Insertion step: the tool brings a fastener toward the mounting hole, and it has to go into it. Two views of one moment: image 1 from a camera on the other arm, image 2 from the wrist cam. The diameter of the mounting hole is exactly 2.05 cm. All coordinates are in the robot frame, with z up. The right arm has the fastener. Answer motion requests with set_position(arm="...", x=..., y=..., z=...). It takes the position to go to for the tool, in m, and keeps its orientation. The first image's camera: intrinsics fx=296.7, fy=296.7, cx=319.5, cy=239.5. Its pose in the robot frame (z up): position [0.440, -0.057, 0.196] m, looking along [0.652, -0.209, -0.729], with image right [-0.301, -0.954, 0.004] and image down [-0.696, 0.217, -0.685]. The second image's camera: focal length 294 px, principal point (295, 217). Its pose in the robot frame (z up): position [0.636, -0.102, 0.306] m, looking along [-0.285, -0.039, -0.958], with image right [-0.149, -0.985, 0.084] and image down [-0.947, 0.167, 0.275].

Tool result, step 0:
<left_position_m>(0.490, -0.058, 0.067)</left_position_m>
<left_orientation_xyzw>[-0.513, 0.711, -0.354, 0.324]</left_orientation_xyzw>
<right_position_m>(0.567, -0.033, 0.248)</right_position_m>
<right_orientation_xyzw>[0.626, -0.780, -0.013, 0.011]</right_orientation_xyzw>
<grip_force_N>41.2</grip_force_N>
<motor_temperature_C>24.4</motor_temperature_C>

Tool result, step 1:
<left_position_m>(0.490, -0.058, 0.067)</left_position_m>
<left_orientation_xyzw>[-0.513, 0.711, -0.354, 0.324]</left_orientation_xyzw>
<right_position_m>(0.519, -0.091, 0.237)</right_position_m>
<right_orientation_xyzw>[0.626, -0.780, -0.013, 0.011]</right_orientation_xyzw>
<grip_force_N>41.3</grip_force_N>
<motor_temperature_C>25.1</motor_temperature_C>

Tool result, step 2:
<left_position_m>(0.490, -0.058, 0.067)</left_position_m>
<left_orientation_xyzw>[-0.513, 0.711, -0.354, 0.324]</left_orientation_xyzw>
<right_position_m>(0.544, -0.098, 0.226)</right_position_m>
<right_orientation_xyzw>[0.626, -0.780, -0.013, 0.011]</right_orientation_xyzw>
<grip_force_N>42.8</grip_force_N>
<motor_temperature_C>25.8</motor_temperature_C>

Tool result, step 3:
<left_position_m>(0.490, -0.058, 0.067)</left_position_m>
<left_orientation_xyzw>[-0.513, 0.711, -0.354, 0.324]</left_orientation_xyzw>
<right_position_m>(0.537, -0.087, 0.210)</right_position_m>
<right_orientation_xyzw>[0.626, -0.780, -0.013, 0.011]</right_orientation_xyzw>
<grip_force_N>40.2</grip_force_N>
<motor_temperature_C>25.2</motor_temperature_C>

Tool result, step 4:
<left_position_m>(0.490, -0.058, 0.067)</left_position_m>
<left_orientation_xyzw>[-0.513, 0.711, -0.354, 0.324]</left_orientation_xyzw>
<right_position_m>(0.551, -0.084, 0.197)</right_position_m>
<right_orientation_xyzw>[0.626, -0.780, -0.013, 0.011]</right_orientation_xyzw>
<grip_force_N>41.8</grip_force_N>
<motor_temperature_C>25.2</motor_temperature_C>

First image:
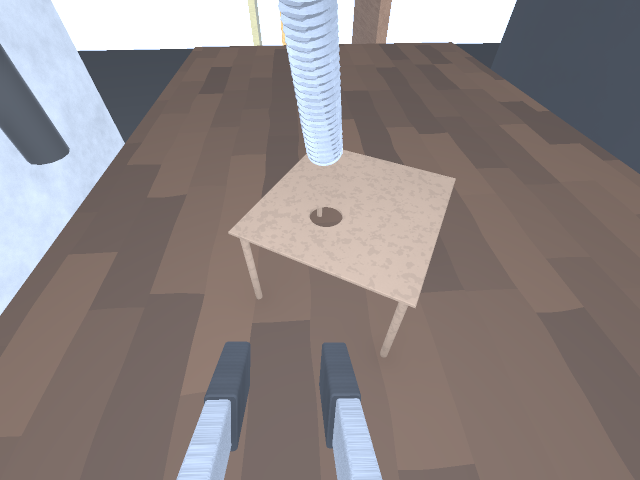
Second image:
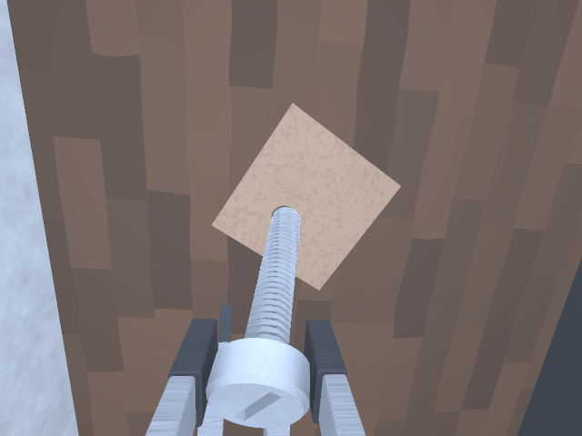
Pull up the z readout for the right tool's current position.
0.197
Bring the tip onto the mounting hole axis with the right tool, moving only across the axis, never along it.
set_position(arm="right", x=0.541, y=-0.082, z=0.197)
